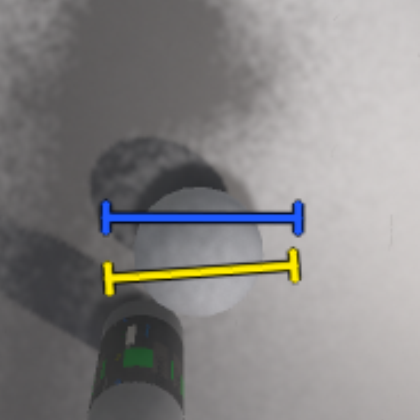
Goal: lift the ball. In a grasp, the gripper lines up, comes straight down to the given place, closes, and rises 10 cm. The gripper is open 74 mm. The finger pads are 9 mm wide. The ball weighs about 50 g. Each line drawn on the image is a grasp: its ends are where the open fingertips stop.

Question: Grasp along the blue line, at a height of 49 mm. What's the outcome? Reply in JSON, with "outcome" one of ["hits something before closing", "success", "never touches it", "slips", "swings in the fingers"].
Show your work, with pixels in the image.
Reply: Open fingertips: [105, 217] and [298, 218]
Way in: clear.
Between the pads: nothing. They close 4 mm short of it.
Answer: {"outcome": "never touches it"}
